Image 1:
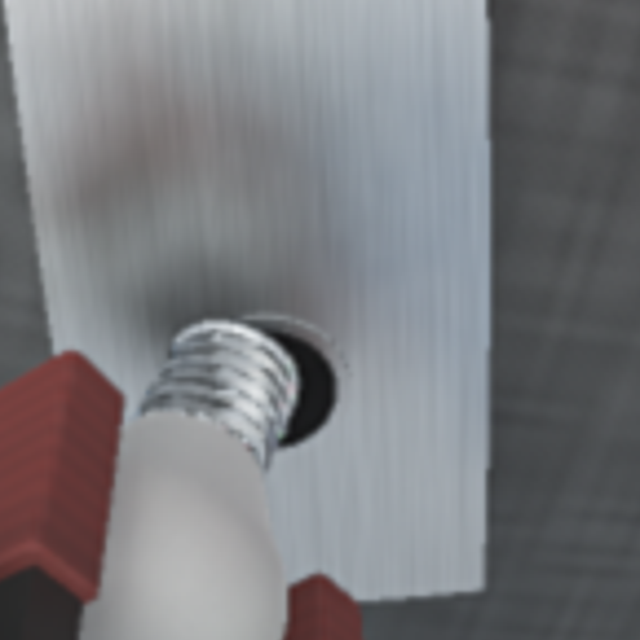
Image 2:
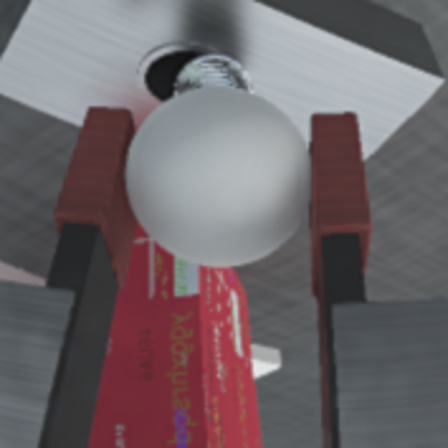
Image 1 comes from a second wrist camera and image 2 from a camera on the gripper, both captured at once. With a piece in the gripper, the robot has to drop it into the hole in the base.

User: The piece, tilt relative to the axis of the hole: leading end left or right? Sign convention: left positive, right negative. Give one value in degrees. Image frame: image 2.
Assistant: 0
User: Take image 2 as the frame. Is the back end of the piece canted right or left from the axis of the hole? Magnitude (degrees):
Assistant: 0°
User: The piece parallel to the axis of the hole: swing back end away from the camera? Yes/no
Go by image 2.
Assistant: yes
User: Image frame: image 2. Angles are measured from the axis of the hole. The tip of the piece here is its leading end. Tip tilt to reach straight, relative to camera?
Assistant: 20° toward the camera.
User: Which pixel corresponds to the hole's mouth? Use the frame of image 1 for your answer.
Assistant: (265, 392)
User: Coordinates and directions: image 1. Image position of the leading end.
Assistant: (234, 370)
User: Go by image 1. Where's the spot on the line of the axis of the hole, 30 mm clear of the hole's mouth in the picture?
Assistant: (265, 539)
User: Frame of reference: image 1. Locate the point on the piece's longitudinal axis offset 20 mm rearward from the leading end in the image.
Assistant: (181, 484)
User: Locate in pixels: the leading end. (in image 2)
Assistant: (213, 87)
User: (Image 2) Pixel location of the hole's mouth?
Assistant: (185, 80)
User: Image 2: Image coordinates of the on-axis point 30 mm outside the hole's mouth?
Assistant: (186, 186)
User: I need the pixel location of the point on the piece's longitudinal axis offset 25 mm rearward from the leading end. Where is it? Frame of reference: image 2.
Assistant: (217, 143)
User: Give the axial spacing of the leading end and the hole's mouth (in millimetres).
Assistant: 2.7
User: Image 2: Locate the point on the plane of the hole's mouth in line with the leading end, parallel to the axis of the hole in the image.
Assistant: (213, 78)
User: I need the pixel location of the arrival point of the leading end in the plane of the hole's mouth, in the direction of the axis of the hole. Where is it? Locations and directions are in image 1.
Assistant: (234, 359)
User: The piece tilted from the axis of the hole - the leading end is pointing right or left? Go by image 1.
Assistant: right
